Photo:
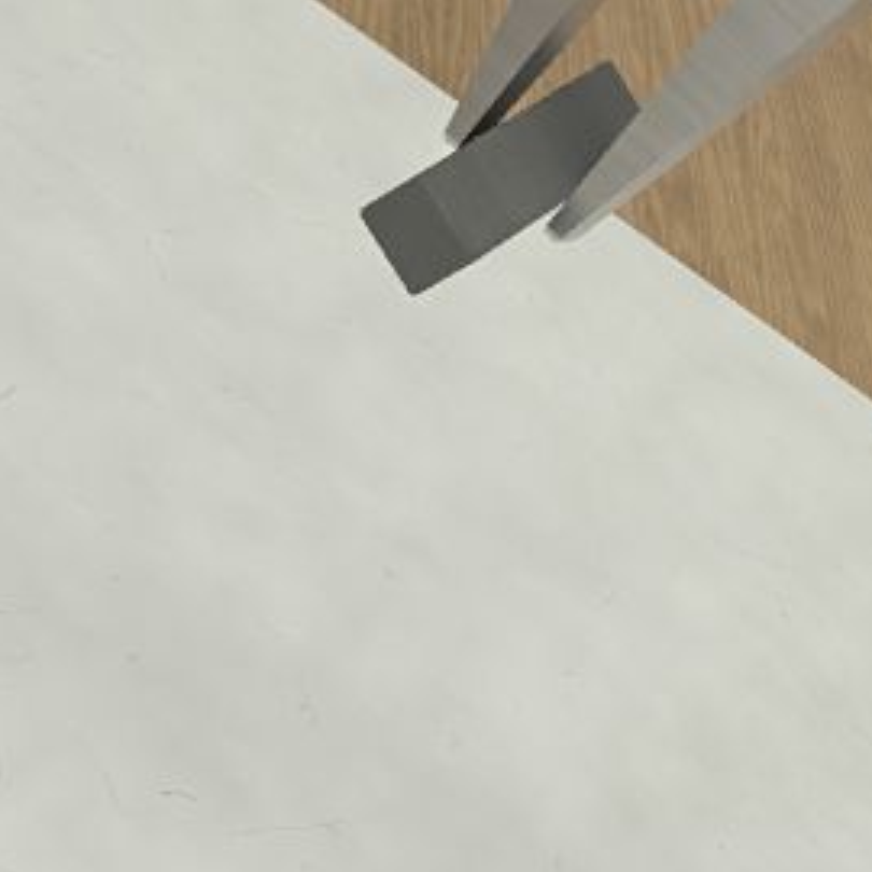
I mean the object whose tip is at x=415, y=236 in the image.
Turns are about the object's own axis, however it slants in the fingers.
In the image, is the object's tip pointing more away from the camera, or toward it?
toward

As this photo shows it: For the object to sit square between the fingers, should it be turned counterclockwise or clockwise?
counterclockwise
